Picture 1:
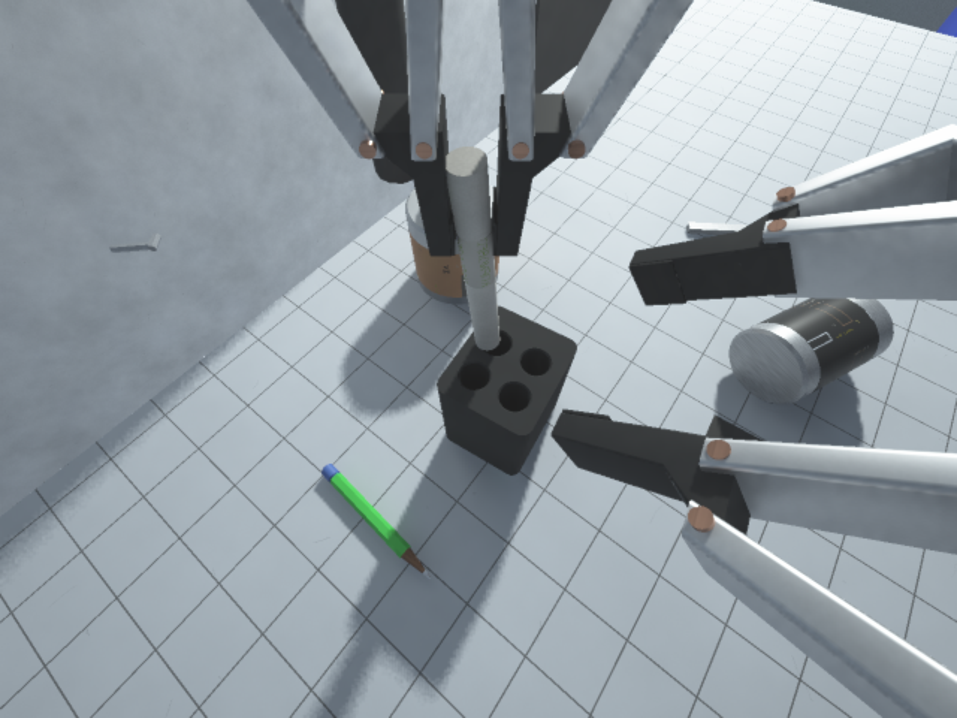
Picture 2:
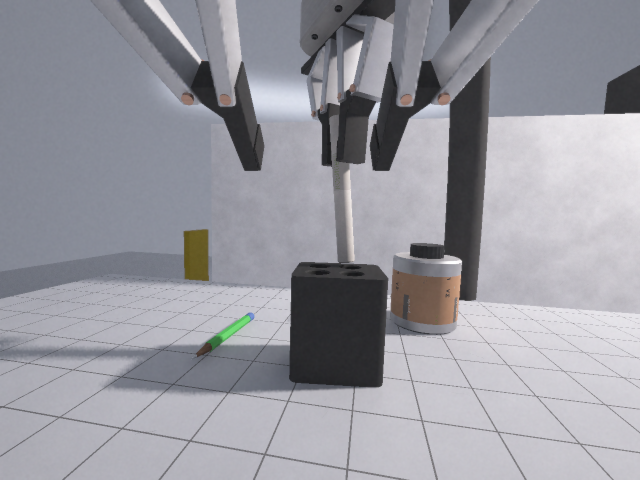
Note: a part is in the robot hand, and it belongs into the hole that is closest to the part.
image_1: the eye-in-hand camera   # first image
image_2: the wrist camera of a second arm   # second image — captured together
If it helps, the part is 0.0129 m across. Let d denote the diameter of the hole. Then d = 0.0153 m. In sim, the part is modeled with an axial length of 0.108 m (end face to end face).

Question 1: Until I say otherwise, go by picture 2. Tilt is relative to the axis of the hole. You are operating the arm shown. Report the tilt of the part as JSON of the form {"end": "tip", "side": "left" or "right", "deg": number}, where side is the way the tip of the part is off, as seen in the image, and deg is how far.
{"end": "tip", "side": "right", "deg": 5}
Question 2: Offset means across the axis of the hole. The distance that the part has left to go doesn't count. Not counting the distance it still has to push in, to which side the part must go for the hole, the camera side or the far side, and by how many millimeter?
To the camera side, 4 mm.
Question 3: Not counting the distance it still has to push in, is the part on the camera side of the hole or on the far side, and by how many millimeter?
On the far side, 4 mm.
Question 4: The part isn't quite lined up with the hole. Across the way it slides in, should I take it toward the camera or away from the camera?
toward
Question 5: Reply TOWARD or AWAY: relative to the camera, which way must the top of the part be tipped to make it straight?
TOWARD
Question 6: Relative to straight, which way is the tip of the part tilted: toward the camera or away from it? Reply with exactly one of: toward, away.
toward
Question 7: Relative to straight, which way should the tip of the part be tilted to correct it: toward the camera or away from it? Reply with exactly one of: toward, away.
away
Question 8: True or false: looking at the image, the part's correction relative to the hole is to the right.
True
